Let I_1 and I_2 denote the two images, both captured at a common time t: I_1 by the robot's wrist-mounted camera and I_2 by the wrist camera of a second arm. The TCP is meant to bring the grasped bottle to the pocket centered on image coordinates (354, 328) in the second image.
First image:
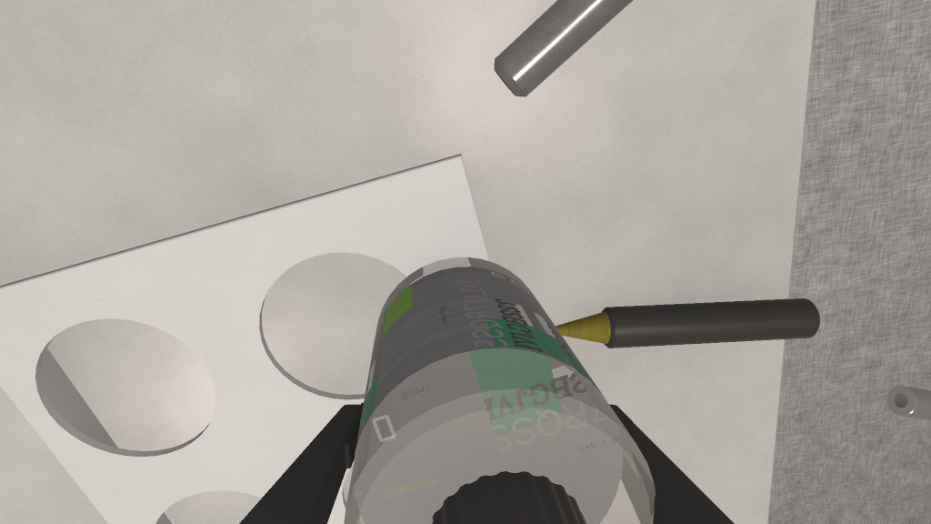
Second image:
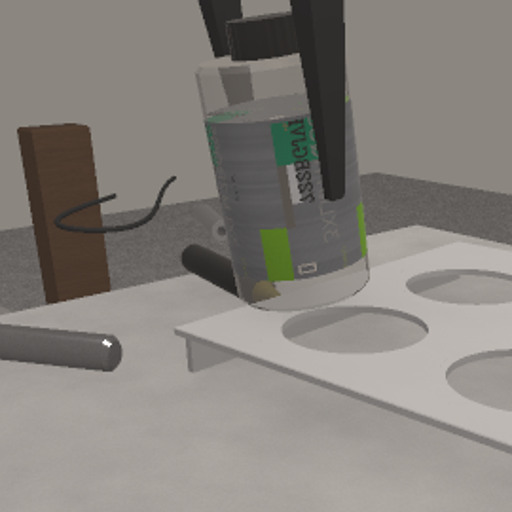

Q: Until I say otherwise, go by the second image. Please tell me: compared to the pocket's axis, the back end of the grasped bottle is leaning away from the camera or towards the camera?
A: towards

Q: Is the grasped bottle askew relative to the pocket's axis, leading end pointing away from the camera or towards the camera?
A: away

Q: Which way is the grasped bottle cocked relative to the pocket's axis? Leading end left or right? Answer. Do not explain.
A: right

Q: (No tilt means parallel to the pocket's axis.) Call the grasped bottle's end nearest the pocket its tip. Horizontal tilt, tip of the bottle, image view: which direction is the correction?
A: Left

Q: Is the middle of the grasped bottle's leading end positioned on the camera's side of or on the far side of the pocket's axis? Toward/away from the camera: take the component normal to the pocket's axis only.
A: far side

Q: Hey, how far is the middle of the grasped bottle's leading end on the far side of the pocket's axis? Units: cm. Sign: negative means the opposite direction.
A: 3.15
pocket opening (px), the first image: [346, 330]
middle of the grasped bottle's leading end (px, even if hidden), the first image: [460, 336]
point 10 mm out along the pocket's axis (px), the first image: [343, 347]
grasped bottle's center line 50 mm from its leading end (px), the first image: [479, 421]
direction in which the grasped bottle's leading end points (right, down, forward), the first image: [-0.10, -0.27, 0.96]
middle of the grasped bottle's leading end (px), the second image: [304, 287]
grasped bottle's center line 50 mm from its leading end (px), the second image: [285, 161]
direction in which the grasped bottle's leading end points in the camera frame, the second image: [0.12, 0.85, 0.51]
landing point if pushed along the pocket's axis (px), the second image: [305, 303]
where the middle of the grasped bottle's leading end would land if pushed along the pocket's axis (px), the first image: [459, 326]
